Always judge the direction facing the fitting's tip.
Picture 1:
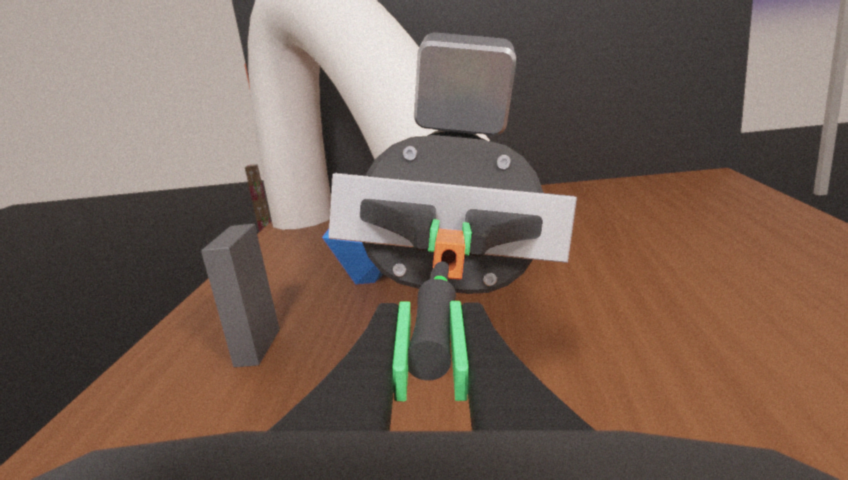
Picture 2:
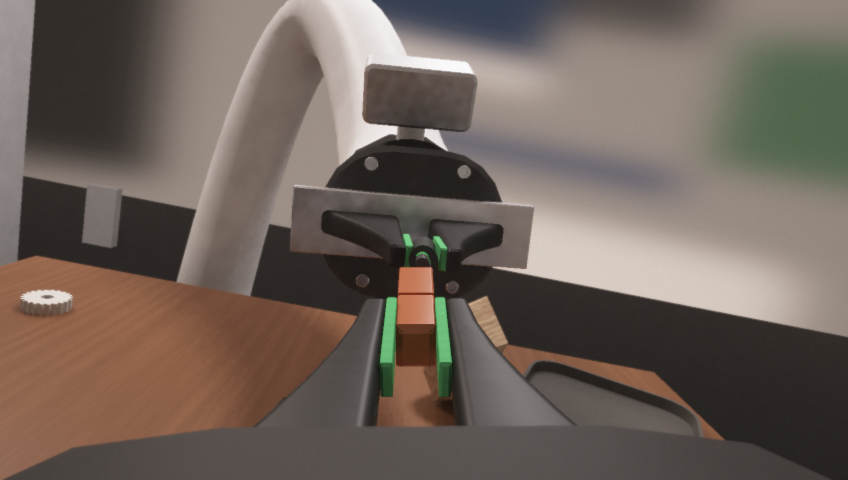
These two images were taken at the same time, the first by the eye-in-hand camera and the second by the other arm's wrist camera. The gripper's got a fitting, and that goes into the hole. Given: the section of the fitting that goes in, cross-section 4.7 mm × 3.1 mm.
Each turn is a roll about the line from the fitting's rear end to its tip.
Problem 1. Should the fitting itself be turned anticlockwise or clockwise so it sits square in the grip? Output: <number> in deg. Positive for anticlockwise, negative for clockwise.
-27
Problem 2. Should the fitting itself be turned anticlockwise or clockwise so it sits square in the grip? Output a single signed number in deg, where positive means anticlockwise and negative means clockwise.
-27
